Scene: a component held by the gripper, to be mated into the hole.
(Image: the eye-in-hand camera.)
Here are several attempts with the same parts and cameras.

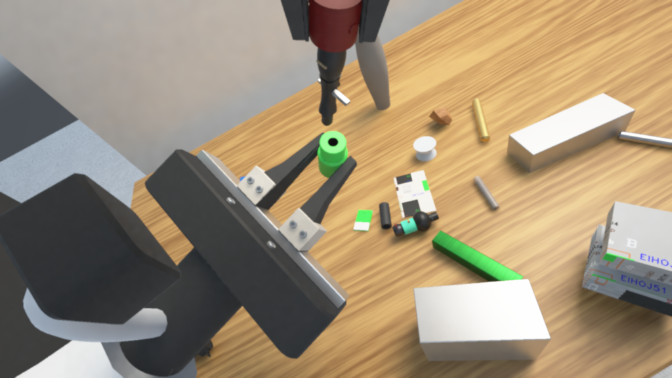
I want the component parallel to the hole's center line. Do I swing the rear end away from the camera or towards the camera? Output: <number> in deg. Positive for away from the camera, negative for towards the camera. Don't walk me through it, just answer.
0
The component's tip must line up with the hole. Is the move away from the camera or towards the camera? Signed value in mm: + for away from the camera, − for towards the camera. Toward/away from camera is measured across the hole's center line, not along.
2.0
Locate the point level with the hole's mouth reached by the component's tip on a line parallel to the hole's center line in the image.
(327, 145)
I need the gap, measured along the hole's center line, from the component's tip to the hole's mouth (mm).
21.1

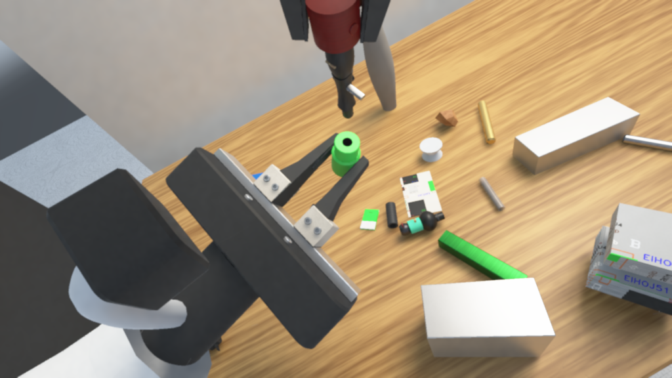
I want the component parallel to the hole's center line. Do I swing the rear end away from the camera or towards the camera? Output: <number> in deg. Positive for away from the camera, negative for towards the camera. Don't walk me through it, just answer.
5
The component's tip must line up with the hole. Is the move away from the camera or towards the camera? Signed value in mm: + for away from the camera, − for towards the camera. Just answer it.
1.4
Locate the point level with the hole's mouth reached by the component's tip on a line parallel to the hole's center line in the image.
(345, 143)
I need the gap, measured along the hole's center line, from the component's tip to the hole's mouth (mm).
26.9

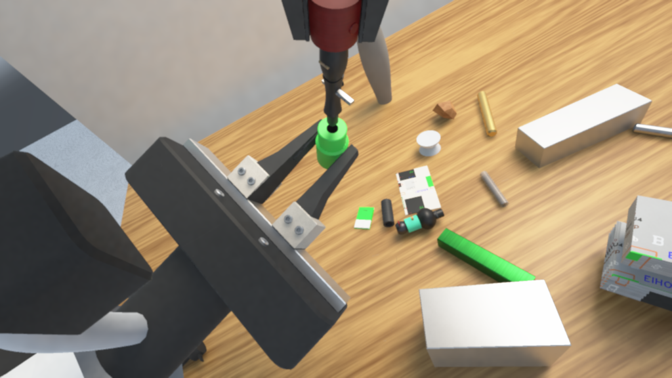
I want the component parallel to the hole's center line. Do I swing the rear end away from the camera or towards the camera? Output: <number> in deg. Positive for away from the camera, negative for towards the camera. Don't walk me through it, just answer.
0
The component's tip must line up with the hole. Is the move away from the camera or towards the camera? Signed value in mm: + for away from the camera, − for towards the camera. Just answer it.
0.0
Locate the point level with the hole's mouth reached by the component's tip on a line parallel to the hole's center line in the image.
(332, 128)
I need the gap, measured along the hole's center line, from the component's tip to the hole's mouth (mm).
4.7

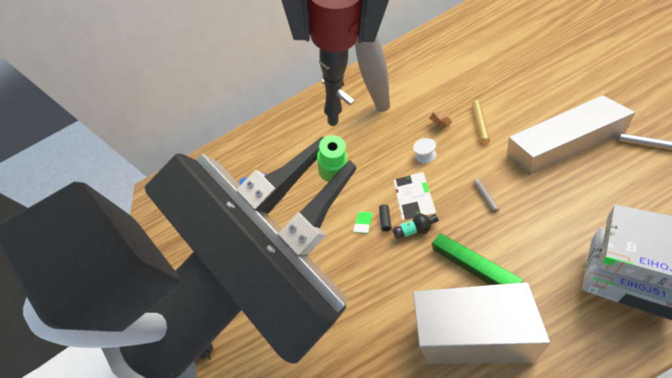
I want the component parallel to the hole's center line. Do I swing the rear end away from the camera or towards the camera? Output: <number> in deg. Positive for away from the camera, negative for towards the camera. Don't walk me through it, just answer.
0
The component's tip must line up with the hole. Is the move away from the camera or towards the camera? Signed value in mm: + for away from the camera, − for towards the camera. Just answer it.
0.0
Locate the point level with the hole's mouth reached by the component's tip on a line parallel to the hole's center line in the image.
(332, 146)
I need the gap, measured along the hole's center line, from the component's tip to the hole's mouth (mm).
22.2

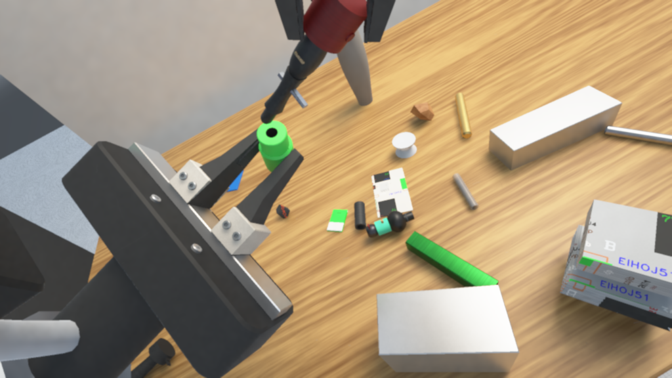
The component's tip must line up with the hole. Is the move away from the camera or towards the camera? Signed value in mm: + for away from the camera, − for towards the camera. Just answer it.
1.4
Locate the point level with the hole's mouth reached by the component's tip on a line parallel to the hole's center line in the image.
(270, 135)
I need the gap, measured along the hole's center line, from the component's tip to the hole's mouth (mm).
12.5

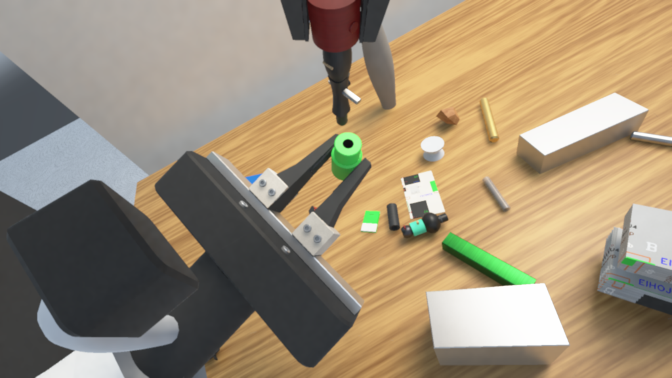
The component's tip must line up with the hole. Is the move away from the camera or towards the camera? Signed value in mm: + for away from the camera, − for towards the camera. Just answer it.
-1.1
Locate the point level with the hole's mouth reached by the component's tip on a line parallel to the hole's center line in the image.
(340, 141)
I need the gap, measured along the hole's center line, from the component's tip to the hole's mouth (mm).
17.5
